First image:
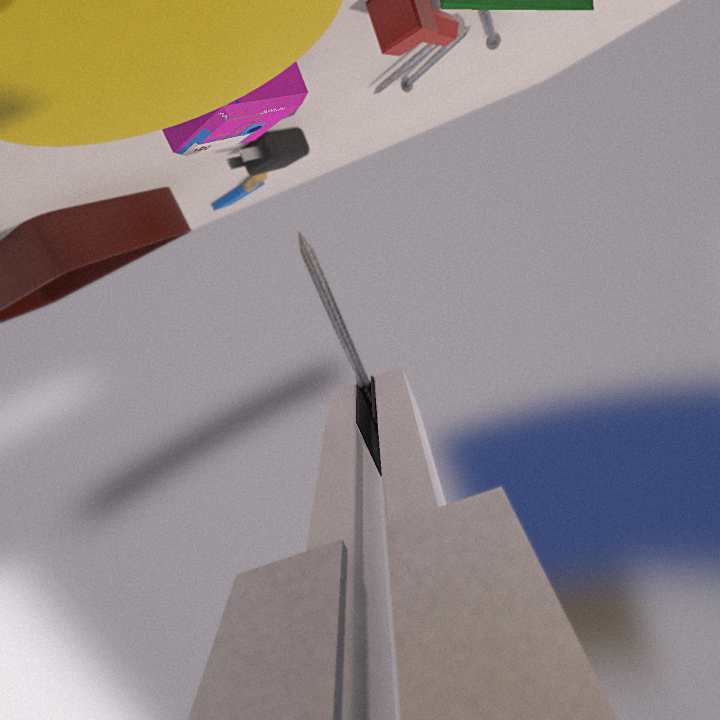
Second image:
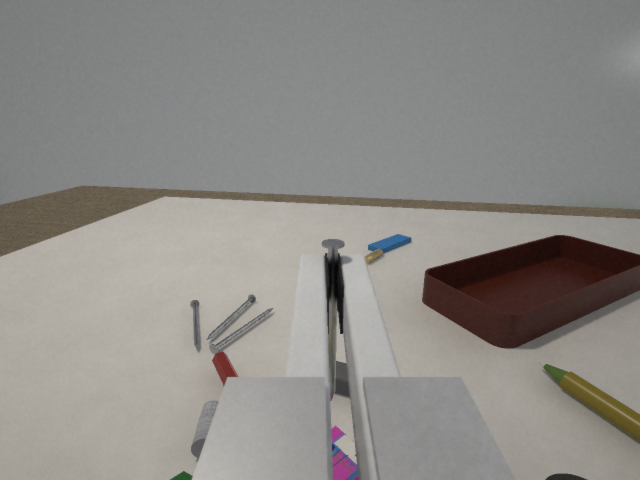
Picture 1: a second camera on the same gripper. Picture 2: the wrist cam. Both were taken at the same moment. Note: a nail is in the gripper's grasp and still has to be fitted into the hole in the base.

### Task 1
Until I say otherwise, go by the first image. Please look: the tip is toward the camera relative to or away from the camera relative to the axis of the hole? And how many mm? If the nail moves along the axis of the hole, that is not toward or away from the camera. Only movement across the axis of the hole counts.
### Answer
0.0 mm
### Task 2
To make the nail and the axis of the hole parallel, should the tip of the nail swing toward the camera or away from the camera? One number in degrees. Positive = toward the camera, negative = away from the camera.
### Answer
0.1
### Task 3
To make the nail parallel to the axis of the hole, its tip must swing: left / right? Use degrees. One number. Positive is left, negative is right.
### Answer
0.1
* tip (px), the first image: (298, 231)
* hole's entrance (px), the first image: (254, 129)
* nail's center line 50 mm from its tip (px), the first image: (365, 385)
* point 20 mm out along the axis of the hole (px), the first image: (287, 205)
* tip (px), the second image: (330, 400)
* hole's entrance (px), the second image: (330, 447)
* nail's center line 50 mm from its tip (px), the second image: (332, 300)
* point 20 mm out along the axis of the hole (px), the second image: (330, 413)
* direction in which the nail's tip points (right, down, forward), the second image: [0.00, 0.94, 0.33]
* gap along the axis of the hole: 27.4 mm
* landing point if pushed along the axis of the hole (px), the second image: (330, 447)
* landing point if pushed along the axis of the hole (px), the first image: (254, 129)
